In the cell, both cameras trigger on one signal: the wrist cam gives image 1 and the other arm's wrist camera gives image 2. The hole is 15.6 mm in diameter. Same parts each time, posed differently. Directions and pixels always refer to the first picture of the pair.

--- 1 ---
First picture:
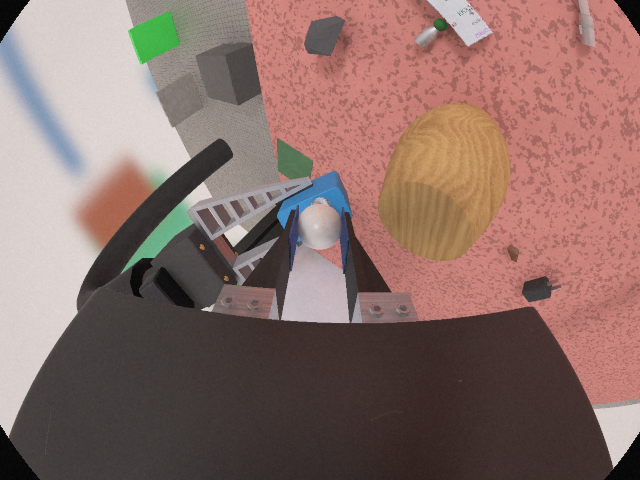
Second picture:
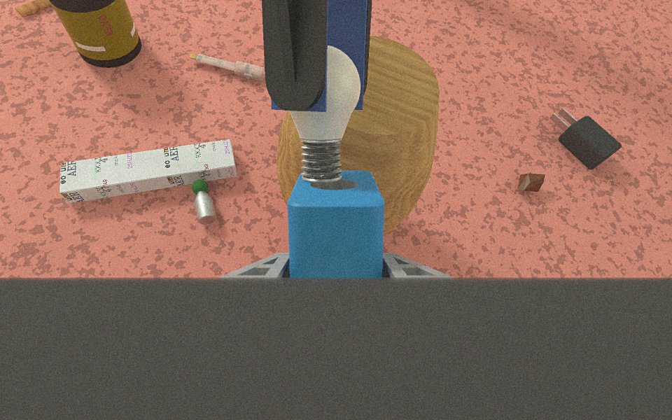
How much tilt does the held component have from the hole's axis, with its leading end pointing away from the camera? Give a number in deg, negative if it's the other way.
0
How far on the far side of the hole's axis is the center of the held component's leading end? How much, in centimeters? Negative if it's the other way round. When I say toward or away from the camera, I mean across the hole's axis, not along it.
-0.75
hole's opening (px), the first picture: (313, 215)
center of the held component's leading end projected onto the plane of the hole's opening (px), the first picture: (321, 206)

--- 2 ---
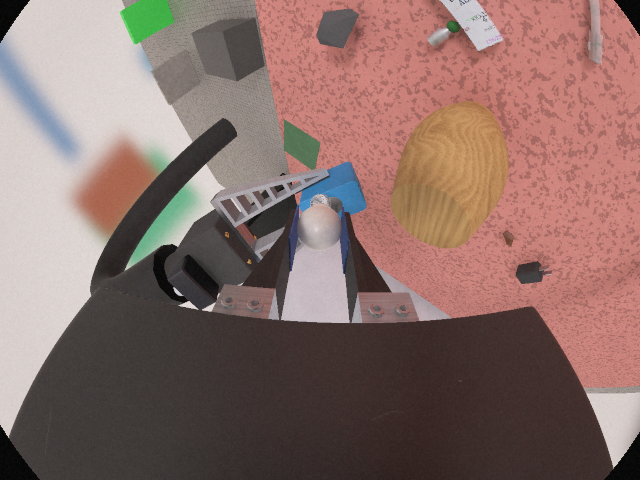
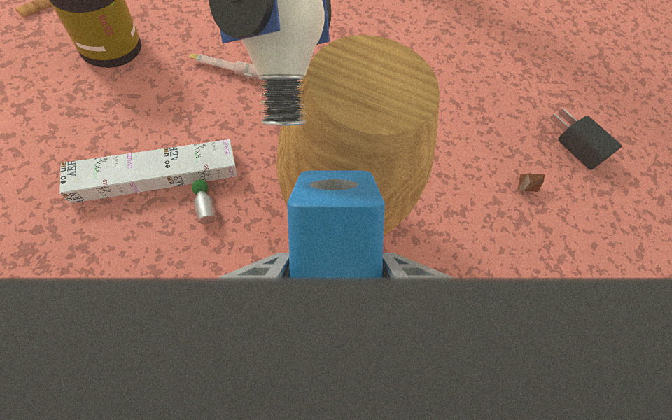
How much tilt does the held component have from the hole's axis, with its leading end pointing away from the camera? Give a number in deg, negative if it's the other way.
0
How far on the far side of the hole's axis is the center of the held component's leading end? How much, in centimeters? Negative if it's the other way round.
-1.30
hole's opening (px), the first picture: (332, 205)
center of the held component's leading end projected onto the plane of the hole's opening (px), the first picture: (321, 190)

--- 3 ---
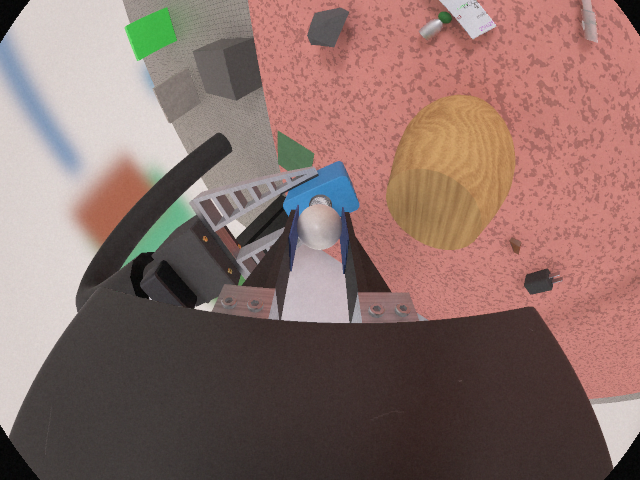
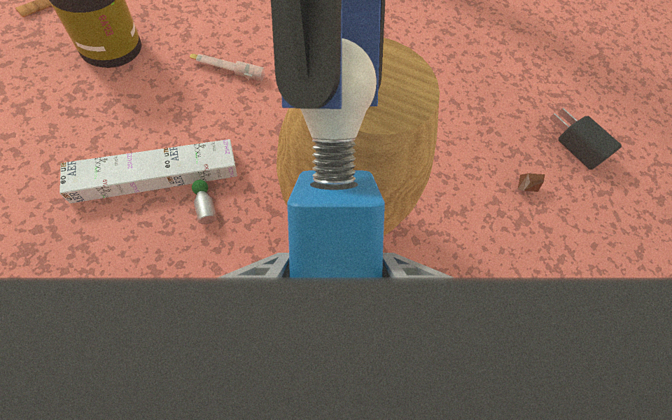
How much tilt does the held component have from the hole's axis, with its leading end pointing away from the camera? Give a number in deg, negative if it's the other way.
0
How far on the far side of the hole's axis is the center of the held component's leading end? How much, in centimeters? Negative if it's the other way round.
0.00
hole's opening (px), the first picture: (320, 205)
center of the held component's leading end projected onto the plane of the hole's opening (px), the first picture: (320, 205)

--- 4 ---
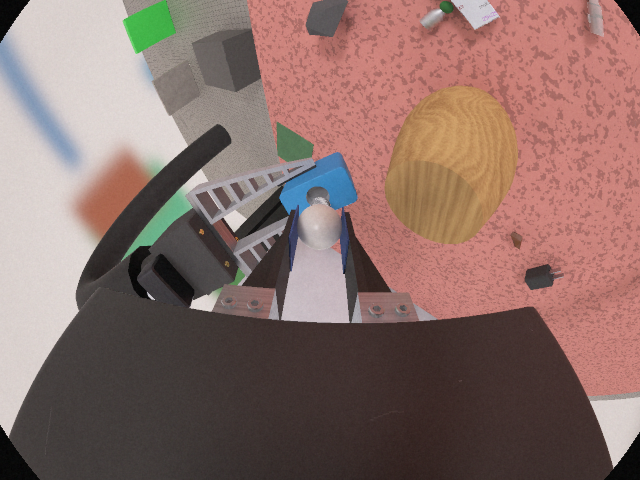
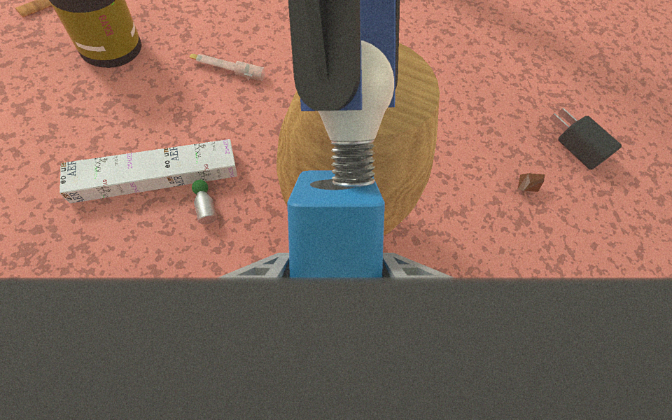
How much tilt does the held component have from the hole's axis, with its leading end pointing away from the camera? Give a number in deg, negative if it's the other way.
2
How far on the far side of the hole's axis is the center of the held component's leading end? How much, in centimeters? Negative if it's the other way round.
0.59
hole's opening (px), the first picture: (317, 197)
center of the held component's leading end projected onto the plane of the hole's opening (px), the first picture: (320, 205)
